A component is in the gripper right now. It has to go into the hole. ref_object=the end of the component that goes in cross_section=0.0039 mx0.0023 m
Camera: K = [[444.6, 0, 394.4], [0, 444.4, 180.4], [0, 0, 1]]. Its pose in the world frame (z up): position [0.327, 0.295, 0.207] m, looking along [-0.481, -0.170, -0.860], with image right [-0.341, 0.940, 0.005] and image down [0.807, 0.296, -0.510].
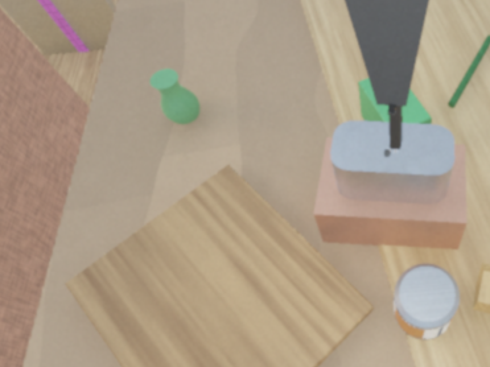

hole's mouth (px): [387, 152]
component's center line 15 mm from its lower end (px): [395, 125]
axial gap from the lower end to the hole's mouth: 10.2 mm
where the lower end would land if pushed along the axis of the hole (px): [395, 163]

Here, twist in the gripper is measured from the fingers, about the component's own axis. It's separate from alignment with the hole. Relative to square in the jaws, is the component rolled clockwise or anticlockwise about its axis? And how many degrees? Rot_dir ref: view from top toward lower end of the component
Unclear from this view: probably between 32 deg clockwise and 8 deg anticlockwise. A closer look or another angle would help.

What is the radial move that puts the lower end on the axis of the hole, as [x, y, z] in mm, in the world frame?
[-3.8, -5.1, 0.0]

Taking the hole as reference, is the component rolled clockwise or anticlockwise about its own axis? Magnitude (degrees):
Can't tell exactly from this view: probably between 17 deg clockwise and 23 deg anticlockwise. I'd look again from closer, or from another side.

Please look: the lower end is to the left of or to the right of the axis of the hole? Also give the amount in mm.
3.5 mm right

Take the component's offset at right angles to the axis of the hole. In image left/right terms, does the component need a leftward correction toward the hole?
Yes

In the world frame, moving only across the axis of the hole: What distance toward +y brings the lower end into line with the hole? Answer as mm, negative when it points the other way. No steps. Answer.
-5.1

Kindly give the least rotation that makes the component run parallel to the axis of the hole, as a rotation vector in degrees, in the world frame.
[-1, 0, 0]

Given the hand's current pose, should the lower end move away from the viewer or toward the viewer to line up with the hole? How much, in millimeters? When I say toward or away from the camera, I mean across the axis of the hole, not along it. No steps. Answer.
5.3 mm away

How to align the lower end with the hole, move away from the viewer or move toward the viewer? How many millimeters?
5.3 mm away
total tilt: 1 deg
